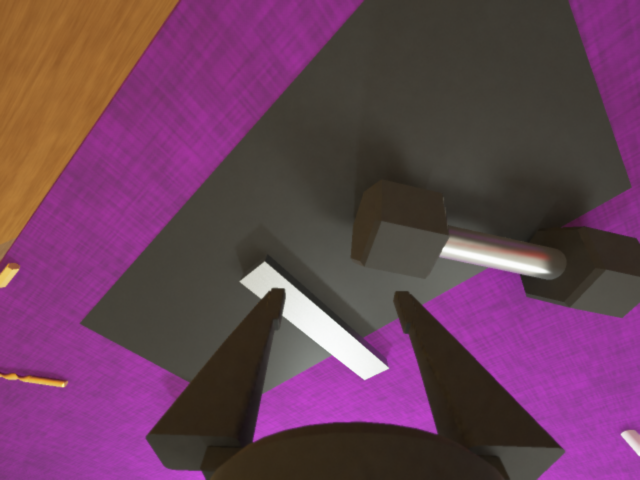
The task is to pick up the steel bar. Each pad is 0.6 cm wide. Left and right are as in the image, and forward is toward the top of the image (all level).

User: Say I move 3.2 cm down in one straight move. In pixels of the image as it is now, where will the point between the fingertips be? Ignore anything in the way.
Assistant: (337, 262)

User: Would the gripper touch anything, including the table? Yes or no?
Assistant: Yes

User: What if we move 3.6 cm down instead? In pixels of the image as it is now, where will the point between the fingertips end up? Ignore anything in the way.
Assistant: (337, 259)

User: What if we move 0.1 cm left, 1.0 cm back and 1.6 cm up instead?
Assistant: (338, 329)
